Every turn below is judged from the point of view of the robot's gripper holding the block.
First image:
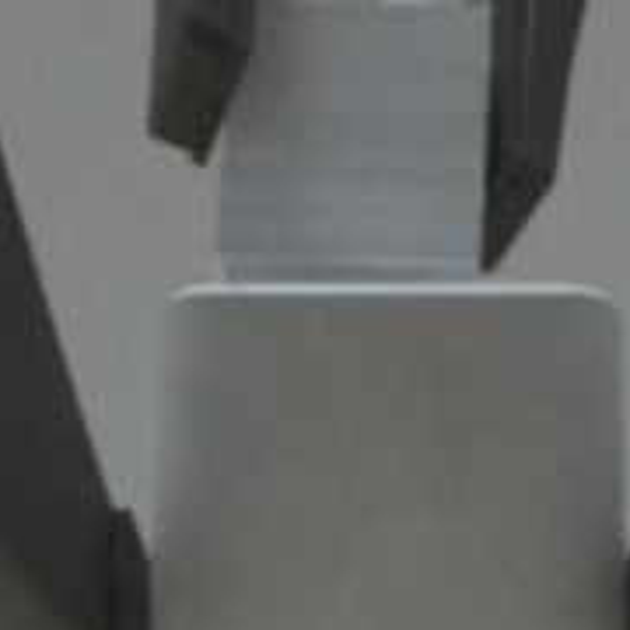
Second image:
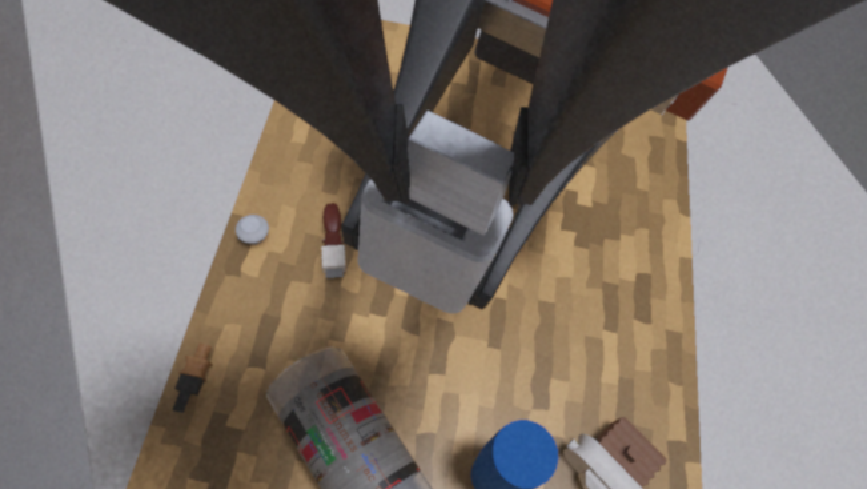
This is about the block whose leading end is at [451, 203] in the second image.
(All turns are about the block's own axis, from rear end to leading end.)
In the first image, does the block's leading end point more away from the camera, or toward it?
toward
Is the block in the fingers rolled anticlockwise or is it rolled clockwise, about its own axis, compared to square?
clockwise
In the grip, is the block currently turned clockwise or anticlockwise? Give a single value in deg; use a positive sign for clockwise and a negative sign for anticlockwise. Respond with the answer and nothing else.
25
